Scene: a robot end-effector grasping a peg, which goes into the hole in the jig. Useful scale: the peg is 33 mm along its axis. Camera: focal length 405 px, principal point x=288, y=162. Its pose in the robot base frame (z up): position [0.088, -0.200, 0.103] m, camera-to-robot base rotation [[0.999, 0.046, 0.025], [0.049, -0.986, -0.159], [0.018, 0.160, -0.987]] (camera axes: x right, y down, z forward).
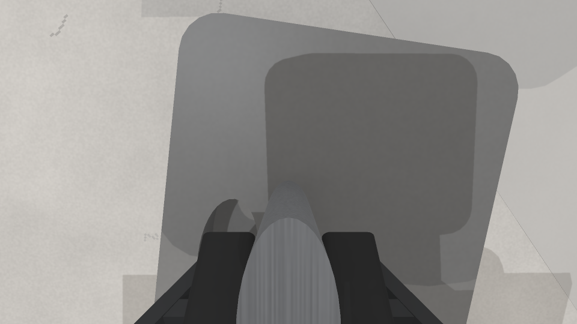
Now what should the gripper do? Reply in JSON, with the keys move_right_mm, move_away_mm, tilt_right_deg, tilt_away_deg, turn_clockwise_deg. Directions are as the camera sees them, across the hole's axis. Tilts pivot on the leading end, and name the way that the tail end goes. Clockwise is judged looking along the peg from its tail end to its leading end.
{"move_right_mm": -9.5, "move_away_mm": 6.0, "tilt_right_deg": 2, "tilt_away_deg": 6, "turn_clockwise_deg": 8}

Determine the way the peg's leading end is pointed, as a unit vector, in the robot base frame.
[0.02, -0.12, -0.99]

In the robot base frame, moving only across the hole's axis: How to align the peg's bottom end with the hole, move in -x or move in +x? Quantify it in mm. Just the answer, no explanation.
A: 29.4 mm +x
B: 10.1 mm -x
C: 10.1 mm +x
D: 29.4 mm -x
B

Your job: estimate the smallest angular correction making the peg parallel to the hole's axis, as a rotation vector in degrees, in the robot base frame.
[7, 1, 0]
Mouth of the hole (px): x=227, y=258
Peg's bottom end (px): x=288, y=239
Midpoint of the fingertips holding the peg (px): x=288, y=252
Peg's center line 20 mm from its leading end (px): x=288, y=281
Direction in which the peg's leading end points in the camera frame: [0.00, -0.04, 1.00]
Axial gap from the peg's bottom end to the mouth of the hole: 3.0 mm
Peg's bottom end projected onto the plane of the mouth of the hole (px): x=288, y=233
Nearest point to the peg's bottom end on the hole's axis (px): x=225, y=265
